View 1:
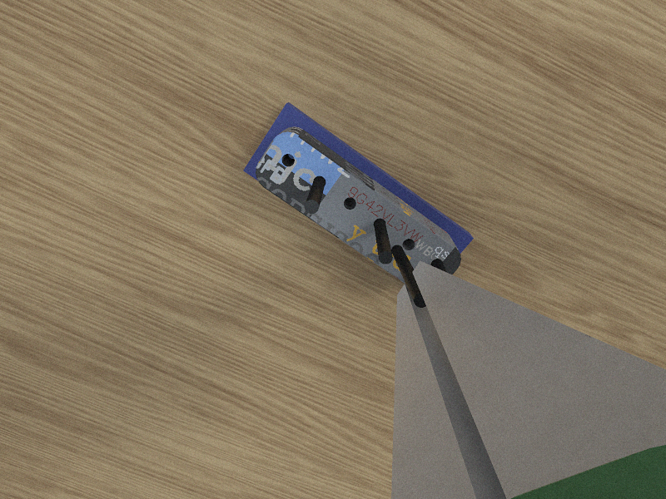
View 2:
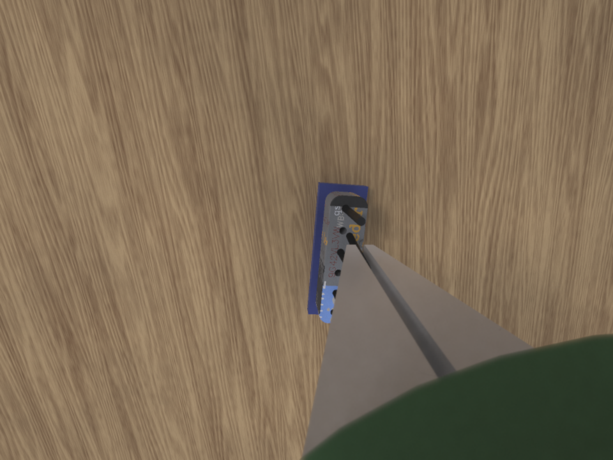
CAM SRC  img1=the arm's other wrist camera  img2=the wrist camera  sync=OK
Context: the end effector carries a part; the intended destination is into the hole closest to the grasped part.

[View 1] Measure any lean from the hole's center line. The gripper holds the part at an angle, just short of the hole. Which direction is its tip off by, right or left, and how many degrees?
Left, 3.7 degrees
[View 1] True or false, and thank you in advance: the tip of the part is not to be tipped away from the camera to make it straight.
True
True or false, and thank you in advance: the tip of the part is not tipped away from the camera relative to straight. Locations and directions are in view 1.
False
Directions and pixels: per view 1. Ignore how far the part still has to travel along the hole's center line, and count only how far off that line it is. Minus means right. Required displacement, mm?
-5 mm
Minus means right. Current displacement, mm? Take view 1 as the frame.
5 mm
